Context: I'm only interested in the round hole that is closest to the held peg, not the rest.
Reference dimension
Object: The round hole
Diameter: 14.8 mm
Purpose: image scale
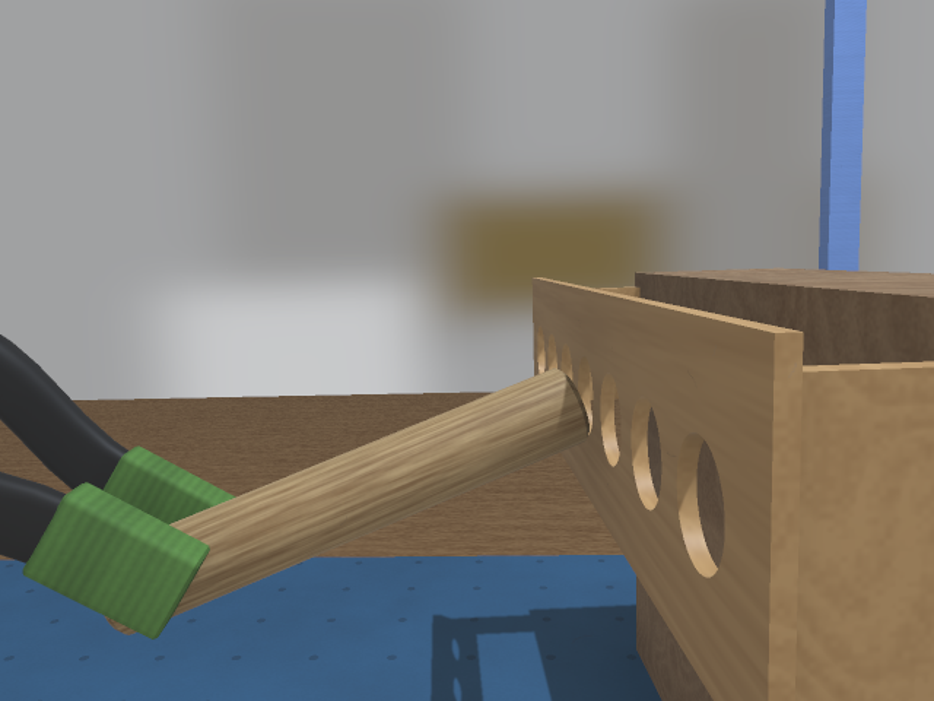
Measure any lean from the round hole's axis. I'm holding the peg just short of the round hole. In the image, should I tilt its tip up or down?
Down
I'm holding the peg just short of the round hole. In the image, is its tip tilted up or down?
Up
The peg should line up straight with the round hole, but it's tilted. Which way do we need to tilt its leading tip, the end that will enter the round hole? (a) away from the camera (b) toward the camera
b
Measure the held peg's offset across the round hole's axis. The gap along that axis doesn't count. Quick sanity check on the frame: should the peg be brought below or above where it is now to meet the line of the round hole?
Above
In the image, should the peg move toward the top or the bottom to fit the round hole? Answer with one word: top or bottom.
top
